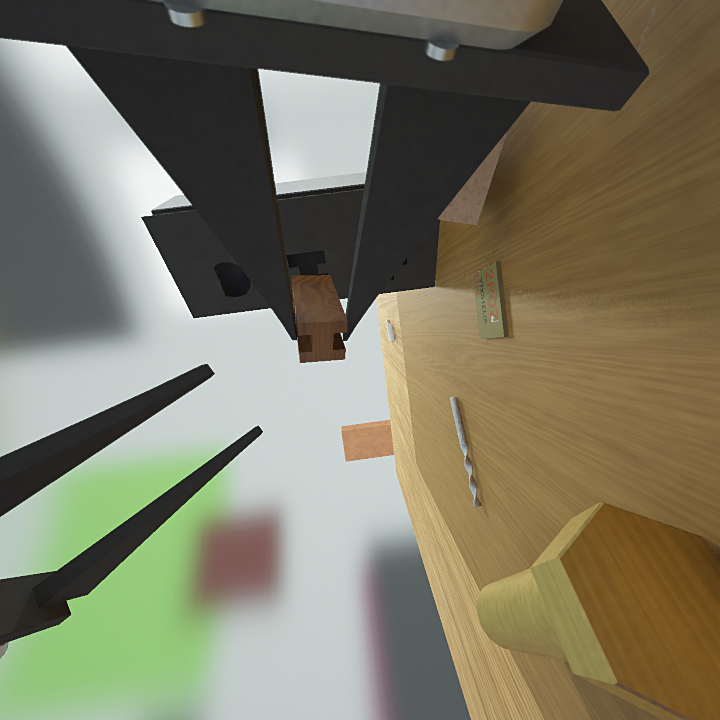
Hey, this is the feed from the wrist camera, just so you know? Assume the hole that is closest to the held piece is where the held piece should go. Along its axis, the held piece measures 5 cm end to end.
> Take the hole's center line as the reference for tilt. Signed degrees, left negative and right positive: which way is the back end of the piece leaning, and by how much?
+7.1°

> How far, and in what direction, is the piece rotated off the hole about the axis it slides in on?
9.9 degrees clockwise

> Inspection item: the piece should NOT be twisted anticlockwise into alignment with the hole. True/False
False

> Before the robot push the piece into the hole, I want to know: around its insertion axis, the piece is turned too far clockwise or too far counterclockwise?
Too far clockwise

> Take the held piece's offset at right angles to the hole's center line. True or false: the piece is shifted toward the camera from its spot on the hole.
True

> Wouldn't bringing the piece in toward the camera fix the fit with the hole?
No

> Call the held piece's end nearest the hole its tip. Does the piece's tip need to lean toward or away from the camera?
It needs to lean toward the camera.

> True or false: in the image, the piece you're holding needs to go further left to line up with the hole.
True

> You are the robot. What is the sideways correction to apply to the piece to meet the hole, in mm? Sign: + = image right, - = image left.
-2.2 mm

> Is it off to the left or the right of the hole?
right
